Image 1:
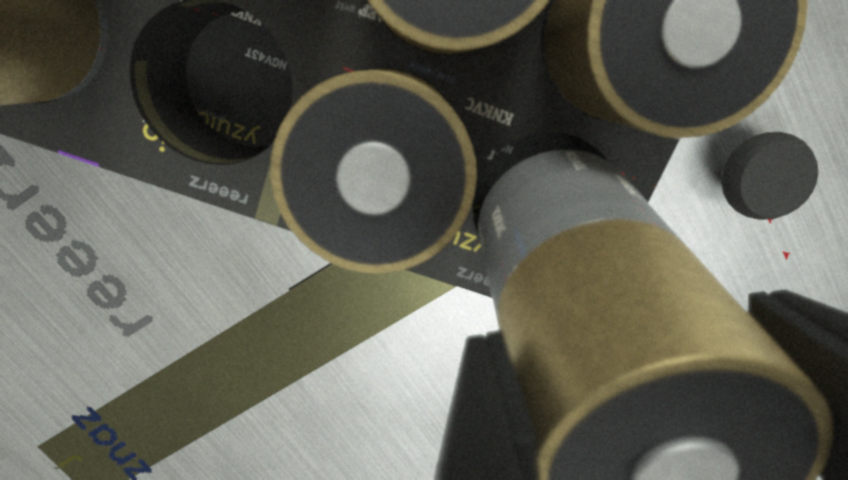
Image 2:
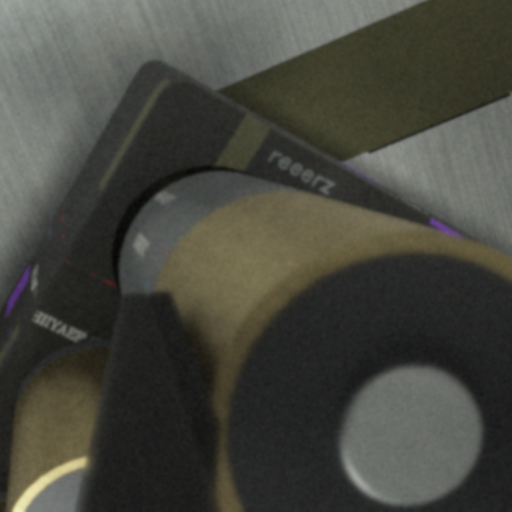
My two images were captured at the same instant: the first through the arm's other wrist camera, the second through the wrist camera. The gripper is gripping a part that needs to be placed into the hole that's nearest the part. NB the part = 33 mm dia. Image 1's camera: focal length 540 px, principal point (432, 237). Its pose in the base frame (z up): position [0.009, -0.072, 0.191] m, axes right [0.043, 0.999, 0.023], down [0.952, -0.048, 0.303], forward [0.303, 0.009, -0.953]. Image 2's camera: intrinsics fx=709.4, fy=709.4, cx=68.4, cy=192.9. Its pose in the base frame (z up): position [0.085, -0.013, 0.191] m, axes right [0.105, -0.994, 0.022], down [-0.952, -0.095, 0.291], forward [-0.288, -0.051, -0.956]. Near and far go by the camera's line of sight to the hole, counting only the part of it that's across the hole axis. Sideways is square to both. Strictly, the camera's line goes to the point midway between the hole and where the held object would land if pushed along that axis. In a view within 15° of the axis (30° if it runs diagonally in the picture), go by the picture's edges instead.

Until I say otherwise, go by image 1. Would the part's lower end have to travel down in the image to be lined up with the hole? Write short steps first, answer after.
Tip at (556, 224), hole at (546, 206)
Gap along the axis ≈ 9.5 mm
Pushed straight in, it lands at (545, 212)
Its miss has a component of 5.6 px down in the image
Scale that way ≈ 4.28 px/mm
Offset = 5.6 / 4.28 = 1.3 mm
So: no
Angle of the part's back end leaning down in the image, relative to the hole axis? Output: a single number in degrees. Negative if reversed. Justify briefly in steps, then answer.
Tip at (556, 224)
50 mm back along its center line: (644, 399)
If it were straight, that would be at (654, 338)
The difference has a component of 65.4 px down in the image
At about 7.06 px/mm, that's 65.4 / 7.06 = 9.3 mm
Its back end leans asin(9.3 / 50) = 11° that way, so its tip points up in the image
So: 11
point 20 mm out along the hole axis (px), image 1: (569, 232)
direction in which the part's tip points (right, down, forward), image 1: [-0.03, -0.47, 0.88]
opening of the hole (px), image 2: (204, 255)
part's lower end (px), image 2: (217, 269)
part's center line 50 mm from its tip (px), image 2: (347, 380)
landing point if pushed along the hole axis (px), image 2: (205, 248)
